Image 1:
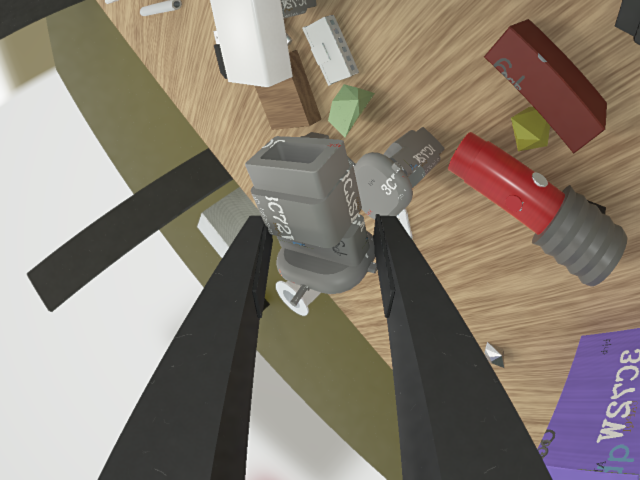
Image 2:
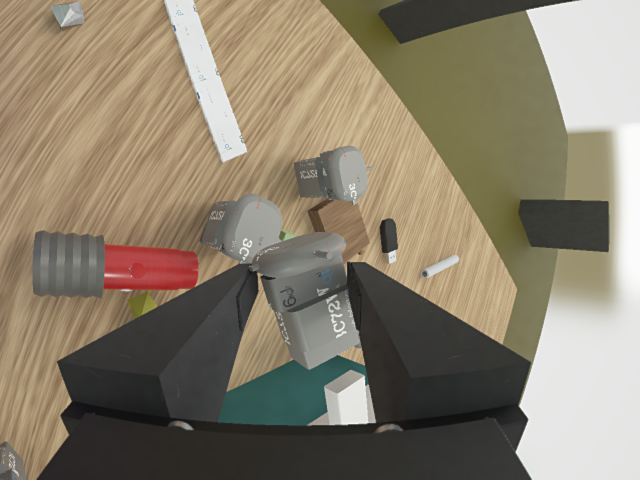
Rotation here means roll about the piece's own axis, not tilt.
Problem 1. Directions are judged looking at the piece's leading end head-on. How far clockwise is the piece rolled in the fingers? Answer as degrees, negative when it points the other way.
30
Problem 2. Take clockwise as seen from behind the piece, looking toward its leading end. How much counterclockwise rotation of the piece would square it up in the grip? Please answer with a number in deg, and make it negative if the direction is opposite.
-30
